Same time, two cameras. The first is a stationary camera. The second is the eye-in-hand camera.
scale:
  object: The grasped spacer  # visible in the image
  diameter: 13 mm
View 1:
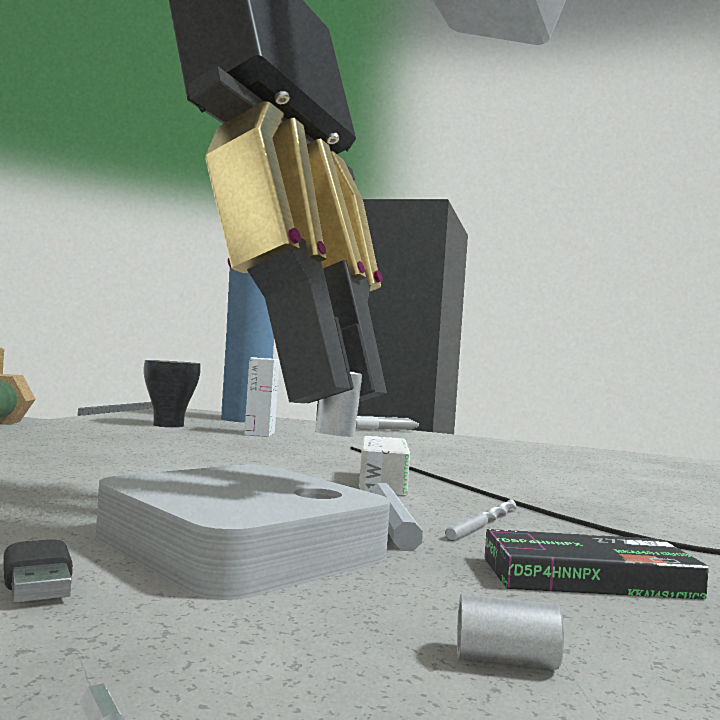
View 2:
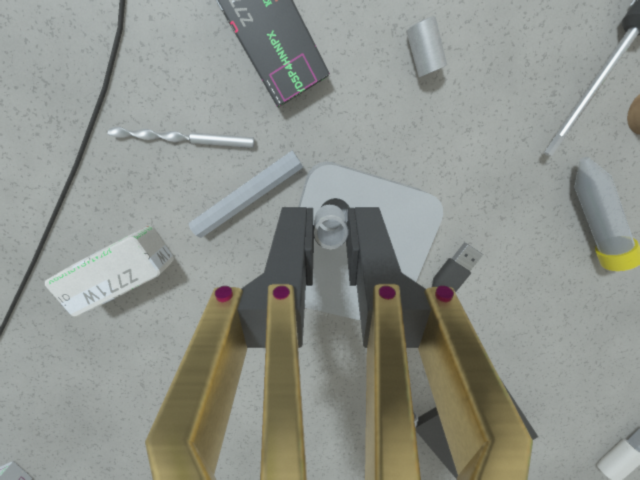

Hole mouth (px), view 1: [317, 493]
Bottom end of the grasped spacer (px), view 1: [334, 434]
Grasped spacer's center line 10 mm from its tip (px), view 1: [338, 403]
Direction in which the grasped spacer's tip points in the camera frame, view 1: [-0.12, 0.99, -0.04]
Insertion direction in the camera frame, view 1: [-0.07, 1.00, 0.01]
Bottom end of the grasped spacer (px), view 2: [329, 219]
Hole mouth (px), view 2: [335, 214]
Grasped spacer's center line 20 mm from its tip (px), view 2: [330, 232]
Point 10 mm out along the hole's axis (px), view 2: [337, 219]
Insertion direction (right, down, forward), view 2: [-0.07, -0.31, 0.95]
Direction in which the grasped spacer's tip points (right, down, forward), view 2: [0.00, -0.29, 0.96]
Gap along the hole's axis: 19 mm
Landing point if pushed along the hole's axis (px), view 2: [326, 209]
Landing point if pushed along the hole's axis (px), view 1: [330, 492]
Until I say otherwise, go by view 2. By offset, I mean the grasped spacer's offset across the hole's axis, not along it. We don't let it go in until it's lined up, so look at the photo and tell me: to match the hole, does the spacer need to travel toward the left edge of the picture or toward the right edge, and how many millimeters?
Toward the right edge, 4 mm
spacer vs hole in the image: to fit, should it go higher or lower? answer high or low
low
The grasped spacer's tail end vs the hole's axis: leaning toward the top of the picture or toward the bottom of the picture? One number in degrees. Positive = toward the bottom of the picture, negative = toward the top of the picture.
-2
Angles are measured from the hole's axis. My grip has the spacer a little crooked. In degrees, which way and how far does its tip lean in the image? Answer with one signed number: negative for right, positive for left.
-4°
